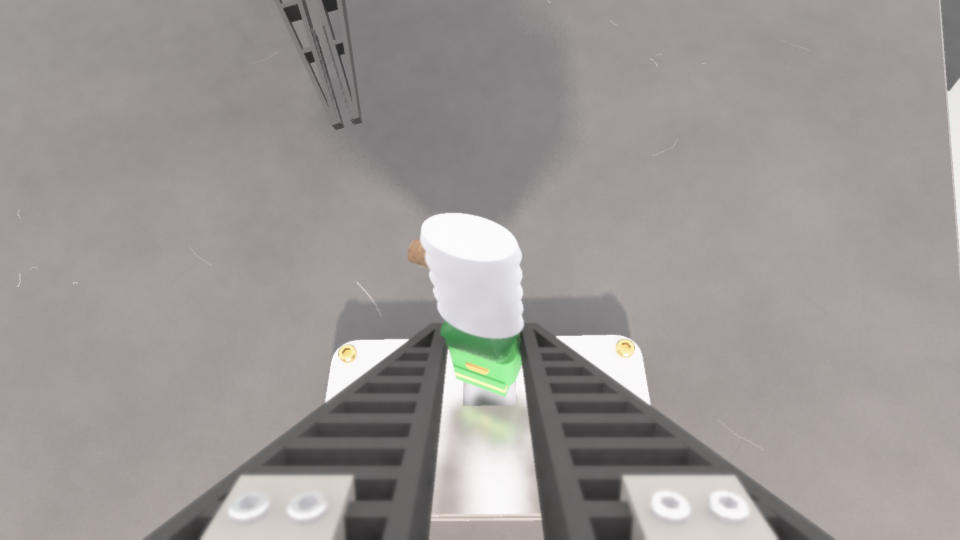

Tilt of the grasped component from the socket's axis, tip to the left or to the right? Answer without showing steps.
right
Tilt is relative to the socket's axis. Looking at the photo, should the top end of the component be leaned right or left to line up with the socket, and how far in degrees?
Right, 2°
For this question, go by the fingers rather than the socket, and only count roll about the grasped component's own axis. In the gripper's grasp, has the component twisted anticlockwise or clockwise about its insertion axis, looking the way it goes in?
Clockwise
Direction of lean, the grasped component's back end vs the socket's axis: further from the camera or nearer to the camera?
further
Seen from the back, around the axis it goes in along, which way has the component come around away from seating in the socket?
Clockwise
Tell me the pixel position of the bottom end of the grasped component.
(488, 372)
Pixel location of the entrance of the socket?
(489, 386)
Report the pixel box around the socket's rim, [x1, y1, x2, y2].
[462, 367, 516, 406]
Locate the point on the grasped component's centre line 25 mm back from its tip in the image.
(482, 332)
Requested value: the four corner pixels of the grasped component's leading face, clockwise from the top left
(472, 348), (518, 364), (504, 396), (457, 379)
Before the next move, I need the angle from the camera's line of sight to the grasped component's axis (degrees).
26°
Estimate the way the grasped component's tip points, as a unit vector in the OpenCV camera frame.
[0.08, 0.59, 0.80]
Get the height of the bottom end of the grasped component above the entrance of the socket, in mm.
12 mm
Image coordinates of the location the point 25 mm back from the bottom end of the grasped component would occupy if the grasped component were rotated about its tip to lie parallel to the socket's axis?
(485, 336)
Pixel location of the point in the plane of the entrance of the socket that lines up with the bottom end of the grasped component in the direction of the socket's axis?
(489, 386)
